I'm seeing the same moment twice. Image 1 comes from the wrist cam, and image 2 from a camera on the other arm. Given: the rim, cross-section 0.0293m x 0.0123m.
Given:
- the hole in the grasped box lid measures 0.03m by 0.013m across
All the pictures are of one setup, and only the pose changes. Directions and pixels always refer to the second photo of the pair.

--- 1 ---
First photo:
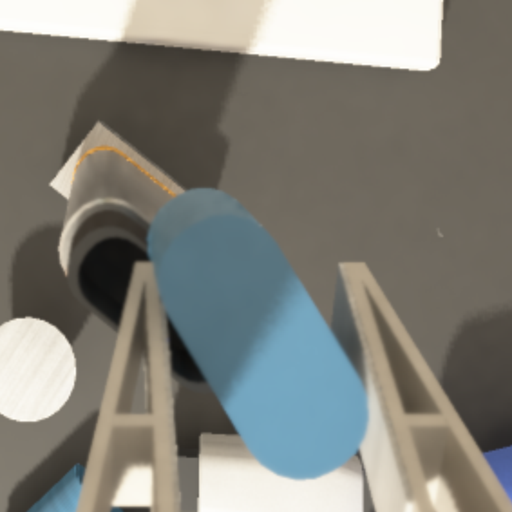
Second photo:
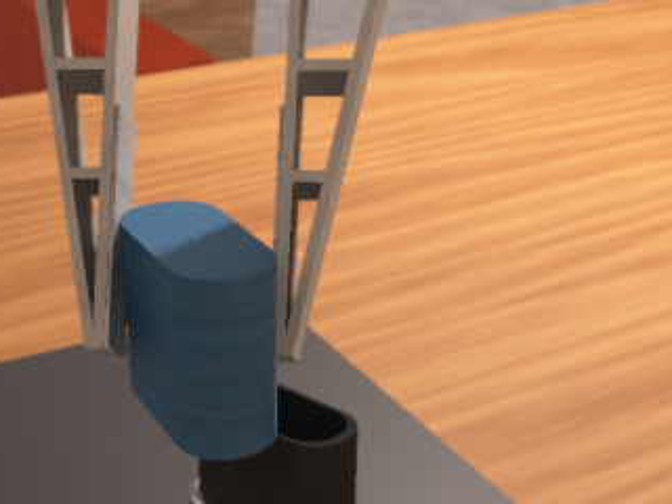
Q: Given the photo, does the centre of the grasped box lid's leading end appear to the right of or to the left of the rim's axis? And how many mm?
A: 11.2 mm left
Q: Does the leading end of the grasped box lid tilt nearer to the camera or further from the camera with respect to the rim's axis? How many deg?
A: 0°
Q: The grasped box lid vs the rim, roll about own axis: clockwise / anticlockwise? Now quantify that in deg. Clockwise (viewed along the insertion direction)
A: 21° clockwise
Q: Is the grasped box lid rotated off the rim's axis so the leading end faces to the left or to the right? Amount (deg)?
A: 0°
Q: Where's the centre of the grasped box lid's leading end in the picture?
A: (201, 409)
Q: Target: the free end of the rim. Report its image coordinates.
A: (274, 407)
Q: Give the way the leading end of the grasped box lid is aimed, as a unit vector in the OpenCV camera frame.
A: [0.03, 0.86, 0.51]

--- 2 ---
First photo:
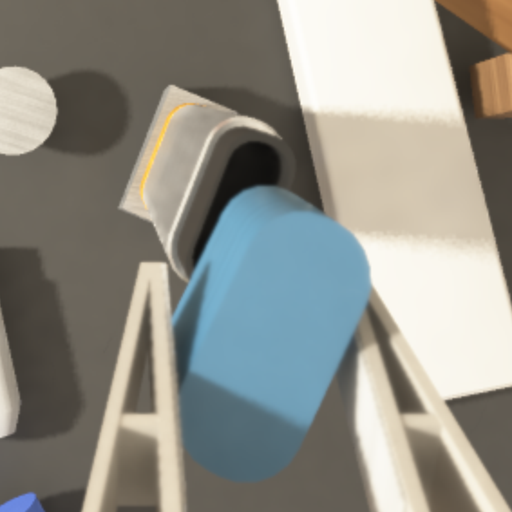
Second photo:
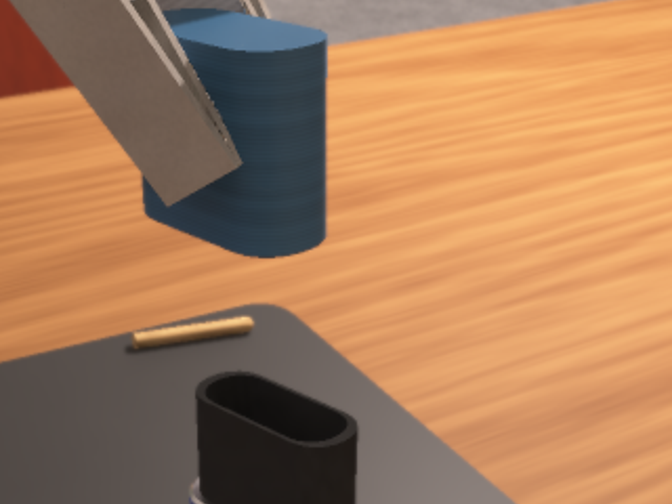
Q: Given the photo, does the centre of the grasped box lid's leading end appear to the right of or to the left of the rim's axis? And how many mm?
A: 6.0 mm left
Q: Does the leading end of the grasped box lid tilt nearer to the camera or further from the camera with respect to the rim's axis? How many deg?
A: 1° nearer
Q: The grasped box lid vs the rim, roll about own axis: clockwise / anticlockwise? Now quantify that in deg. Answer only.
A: 5° clockwise
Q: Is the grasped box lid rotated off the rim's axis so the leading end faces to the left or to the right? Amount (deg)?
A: 1° right
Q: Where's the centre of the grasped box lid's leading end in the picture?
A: (232, 223)
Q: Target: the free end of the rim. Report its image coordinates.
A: (274, 407)
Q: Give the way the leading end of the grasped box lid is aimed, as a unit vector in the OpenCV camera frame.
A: [0.04, 0.86, 0.50]

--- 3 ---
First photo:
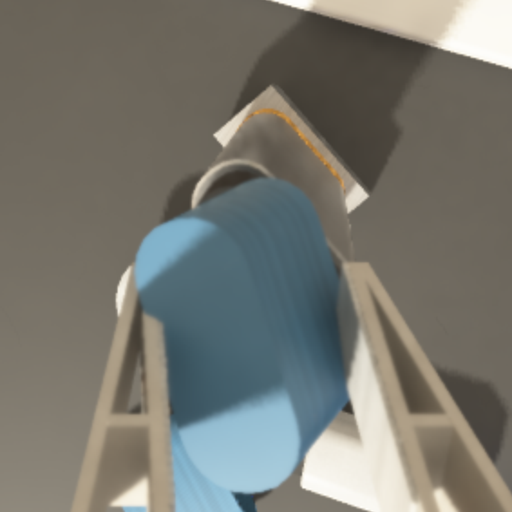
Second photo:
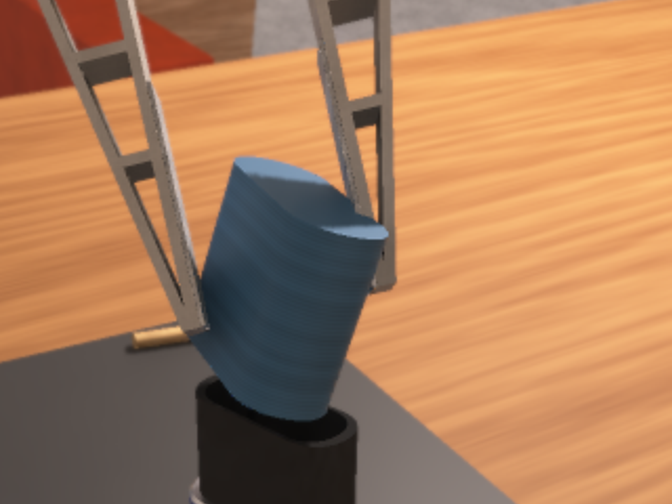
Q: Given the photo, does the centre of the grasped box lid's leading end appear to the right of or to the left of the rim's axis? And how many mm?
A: 3.2 mm left
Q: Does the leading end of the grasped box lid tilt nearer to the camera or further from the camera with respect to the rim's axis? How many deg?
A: 5° nearer
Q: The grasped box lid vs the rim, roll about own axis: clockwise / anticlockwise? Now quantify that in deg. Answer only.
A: 23° clockwise
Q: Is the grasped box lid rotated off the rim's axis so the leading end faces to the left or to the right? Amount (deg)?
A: 17° left
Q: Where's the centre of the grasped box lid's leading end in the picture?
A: (252, 369)
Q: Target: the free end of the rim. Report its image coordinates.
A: (274, 407)
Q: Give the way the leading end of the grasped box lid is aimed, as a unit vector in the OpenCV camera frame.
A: [-0.27, 0.86, 0.43]

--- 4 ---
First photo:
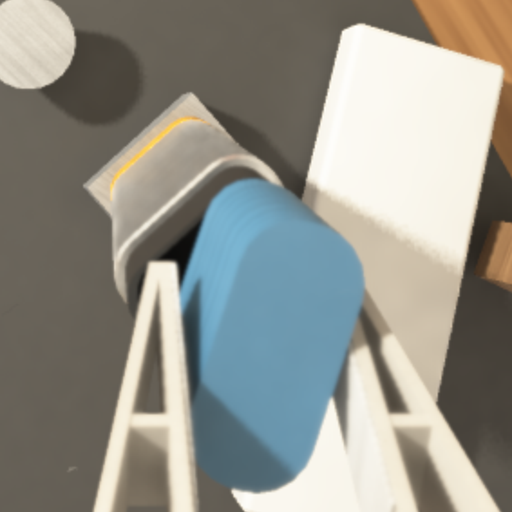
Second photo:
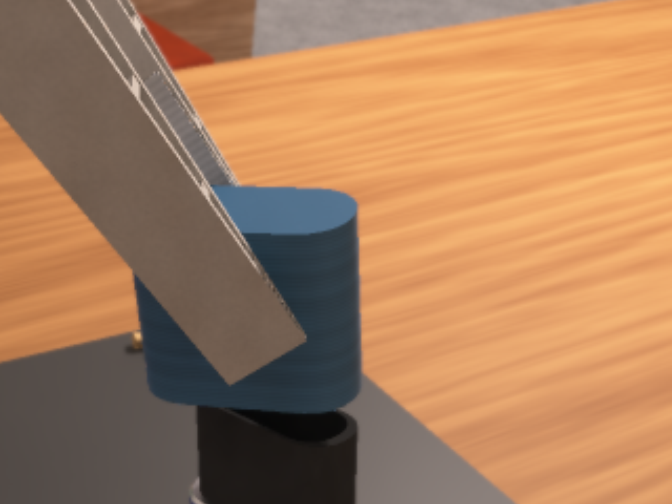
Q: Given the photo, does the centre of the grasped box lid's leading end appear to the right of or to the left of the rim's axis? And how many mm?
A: 3.1 mm left
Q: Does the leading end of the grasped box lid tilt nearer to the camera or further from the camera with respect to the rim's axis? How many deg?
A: 3° further
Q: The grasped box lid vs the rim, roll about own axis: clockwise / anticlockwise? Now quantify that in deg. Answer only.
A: 30° anticlockwise
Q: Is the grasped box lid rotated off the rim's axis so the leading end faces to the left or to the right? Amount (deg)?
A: 3° right
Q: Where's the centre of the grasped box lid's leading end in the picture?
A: (253, 382)
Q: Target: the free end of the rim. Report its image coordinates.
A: (274, 407)
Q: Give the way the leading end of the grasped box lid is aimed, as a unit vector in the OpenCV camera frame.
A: [0.09, 0.83, 0.55]

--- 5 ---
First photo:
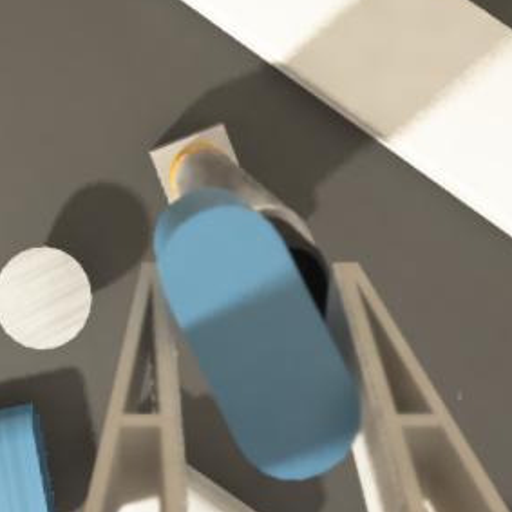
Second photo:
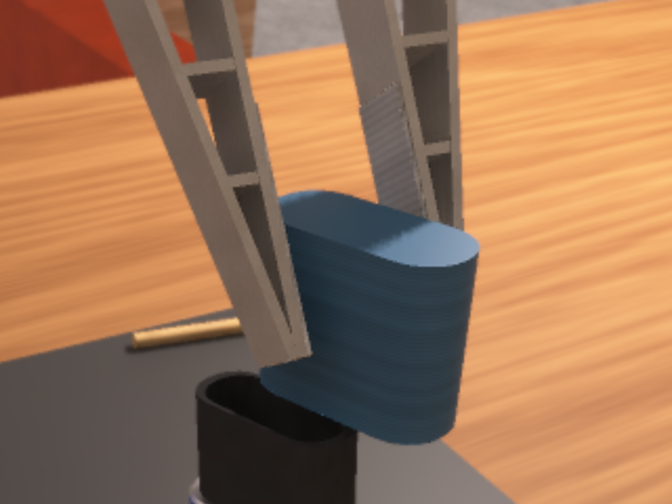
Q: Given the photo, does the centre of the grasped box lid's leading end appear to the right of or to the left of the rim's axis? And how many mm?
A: 12.3 mm right
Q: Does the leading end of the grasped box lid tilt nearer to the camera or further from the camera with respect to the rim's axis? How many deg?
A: 2° further
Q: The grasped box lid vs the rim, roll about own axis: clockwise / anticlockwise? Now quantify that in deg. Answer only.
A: 5° anticlockwise
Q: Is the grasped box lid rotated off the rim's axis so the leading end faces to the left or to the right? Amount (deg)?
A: 3° left
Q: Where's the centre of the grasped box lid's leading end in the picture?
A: (354, 398)
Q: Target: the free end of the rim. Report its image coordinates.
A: (274, 407)
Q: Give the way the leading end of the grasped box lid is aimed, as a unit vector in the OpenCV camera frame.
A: [-0.02, 0.84, 0.54]

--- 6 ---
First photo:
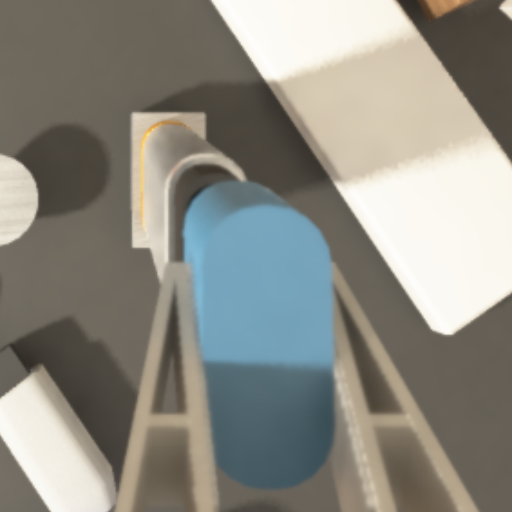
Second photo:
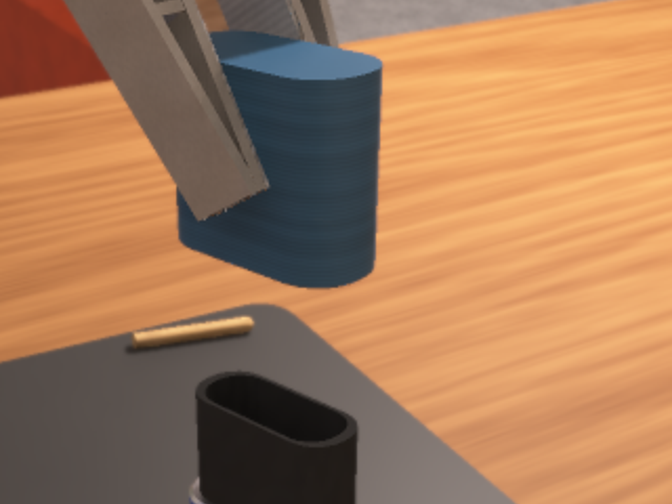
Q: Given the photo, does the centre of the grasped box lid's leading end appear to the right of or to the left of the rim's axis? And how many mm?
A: 0.0 mm
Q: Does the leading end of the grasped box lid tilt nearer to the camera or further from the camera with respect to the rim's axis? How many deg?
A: 0°
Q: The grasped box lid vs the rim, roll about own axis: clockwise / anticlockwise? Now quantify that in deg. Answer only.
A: 0°
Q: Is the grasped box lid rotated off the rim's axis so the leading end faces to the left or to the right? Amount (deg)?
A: 0°
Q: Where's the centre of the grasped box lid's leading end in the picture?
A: (273, 251)
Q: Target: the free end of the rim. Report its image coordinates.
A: (274, 407)
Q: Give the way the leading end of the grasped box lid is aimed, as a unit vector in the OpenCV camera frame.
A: [0.03, 0.86, 0.51]
